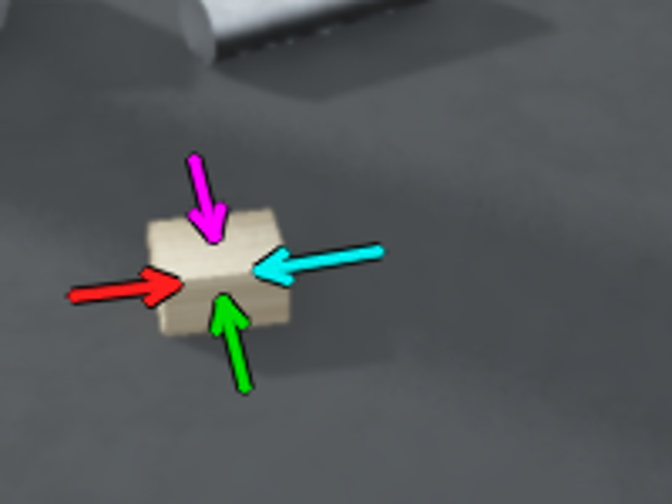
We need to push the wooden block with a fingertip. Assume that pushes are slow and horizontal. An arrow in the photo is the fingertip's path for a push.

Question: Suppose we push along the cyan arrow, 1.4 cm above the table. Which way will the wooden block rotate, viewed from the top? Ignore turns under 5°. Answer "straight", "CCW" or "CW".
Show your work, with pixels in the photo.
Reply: The push goes from (378, 251) to (259, 270).
In the photo, it goes mostly left.
The center of mass is at (218, 272). Projected to the push's height, it's at (218, 257).
The push's line passes below the center of mass.
Pushing left, below the center of mass, turns it clockwise.
Answer: CW
